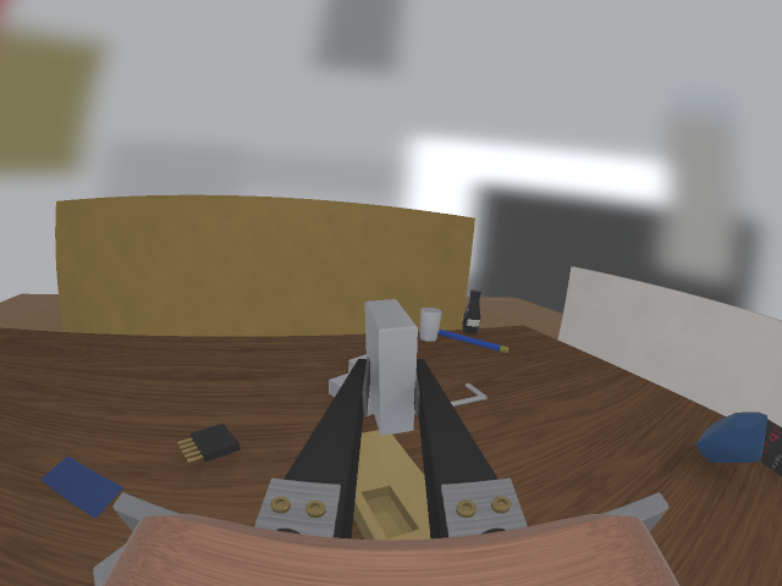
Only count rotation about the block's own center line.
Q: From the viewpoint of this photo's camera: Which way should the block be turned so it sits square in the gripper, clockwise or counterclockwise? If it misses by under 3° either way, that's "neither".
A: clockwise
